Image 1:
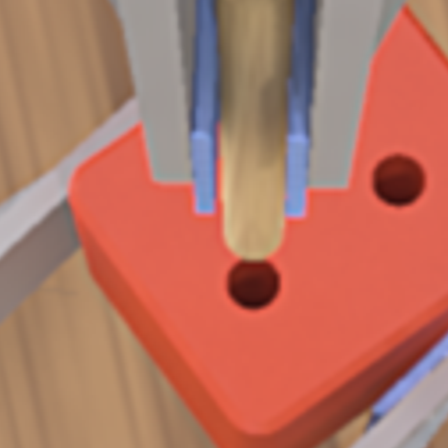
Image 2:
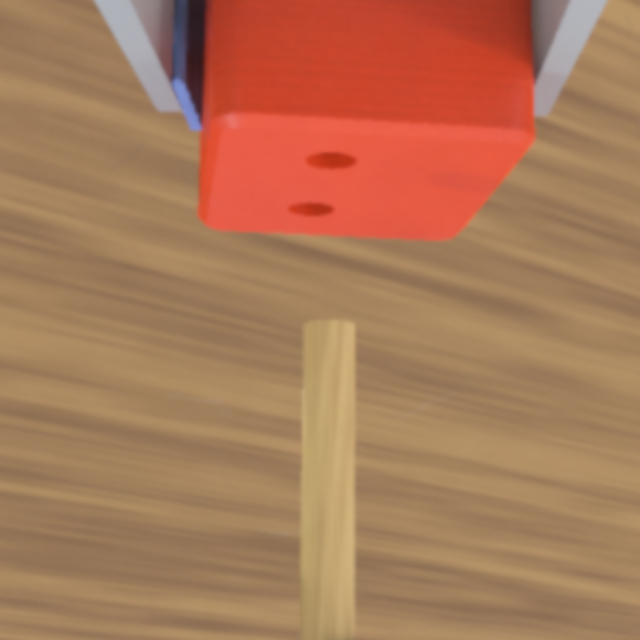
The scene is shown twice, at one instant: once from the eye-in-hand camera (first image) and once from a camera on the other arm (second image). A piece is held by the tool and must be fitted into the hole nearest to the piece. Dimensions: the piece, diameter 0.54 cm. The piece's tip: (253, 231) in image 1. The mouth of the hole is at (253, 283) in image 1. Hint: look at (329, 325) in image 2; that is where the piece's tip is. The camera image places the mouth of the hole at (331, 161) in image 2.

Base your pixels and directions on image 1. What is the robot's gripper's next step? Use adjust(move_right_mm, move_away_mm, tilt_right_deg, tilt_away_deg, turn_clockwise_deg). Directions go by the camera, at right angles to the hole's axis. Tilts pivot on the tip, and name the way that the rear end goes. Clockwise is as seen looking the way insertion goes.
adjust(0.0, 0.0, 0, 0, 0)
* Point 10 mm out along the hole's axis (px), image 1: (253, 255)
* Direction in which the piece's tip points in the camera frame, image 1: [0.03, 0.16, 0.99]
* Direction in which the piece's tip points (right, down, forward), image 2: [0.01, -0.98, 0.21]
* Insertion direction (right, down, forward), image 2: [0.01, -0.98, 0.21]
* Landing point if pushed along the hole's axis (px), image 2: (331, 161)
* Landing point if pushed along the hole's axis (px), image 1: (253, 283)
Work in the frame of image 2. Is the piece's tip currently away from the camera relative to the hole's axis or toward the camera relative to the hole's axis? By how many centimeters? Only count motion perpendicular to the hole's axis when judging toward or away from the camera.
0.00 cm
